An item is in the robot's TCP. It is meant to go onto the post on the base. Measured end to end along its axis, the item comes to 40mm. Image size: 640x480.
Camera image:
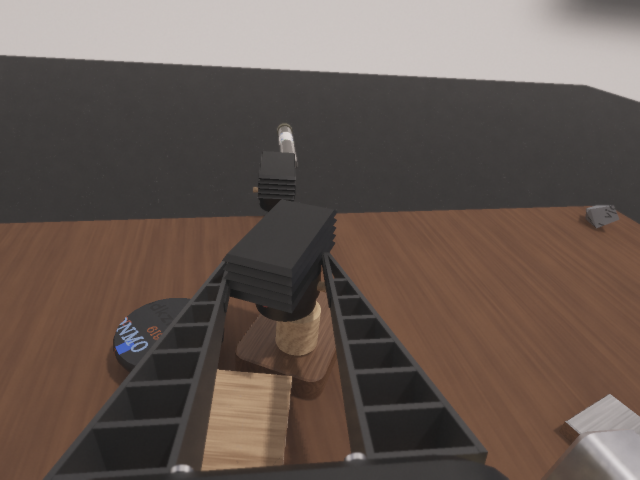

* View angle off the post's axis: 50 degrees
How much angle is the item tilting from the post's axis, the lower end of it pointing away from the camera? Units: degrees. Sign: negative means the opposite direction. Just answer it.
0
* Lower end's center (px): (285, 301)
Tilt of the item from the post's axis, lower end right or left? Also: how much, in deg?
3 degrees right
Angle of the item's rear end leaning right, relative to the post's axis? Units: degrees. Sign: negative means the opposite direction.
-3
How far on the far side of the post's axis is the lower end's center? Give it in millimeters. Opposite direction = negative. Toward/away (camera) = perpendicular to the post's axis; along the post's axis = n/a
-1
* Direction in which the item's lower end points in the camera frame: [-0.04, 0.85, 0.52]
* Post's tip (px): (299, 305)
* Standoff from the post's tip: 2 mm
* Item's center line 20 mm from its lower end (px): (285, 267)
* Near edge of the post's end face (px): (298, 317)
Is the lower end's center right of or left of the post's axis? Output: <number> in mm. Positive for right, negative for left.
-7
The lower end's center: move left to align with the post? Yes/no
No
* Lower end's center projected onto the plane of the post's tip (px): (285, 305)
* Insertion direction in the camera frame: [-0.09, 0.85, 0.52]
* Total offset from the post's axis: 7 mm
